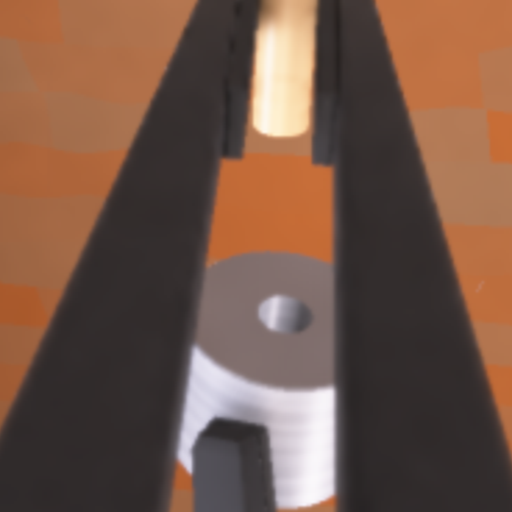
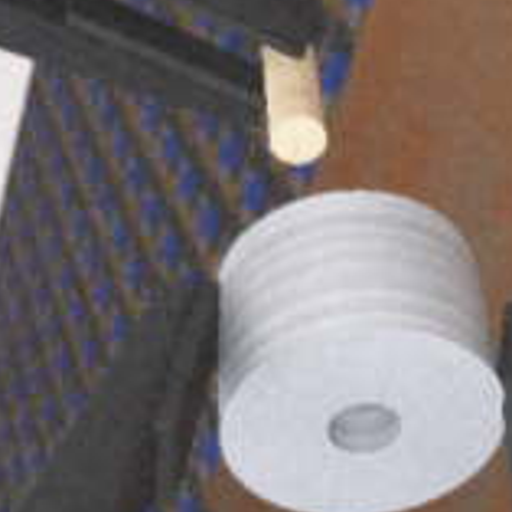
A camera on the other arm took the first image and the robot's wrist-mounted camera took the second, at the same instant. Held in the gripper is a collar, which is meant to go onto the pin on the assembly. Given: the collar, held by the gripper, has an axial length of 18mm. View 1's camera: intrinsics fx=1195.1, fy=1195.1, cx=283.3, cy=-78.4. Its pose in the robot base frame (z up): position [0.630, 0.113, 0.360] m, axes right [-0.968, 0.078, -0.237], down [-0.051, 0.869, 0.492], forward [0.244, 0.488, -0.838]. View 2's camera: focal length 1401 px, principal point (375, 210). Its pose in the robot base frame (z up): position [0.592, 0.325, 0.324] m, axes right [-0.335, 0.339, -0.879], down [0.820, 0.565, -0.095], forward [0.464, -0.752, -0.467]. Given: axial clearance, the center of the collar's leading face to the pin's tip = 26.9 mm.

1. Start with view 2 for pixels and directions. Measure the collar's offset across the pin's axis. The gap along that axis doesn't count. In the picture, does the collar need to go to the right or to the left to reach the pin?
It needs to go to the left.

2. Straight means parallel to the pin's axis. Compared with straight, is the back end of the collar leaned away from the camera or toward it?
Away from the camera

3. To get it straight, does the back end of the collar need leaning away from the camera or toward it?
Toward the camera
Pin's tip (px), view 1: (280, 123)
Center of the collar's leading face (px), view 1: (285, 314)
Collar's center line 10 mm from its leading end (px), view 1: (275, 379)
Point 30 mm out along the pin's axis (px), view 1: (265, 345)
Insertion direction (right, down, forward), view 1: [0.06, -0.95, -0.31]
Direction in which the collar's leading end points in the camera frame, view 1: [0.13, -0.93, -0.35]
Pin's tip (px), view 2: (298, 140)
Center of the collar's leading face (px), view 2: (346, 288)
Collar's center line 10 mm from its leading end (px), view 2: (356, 365)
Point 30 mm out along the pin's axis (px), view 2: (318, 316)
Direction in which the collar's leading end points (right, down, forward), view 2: [-0.11, -0.66, 0.74]
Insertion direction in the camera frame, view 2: [-0.11, -0.60, 0.79]
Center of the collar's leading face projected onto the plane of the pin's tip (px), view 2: (324, 134)
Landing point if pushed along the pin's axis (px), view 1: (299, 115)

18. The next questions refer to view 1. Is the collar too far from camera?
Yes

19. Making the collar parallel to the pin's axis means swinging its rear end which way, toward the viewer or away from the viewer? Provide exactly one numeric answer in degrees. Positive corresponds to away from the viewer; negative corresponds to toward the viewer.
-2.4

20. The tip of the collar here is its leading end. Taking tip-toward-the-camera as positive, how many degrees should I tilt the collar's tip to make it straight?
-2.4 degrees
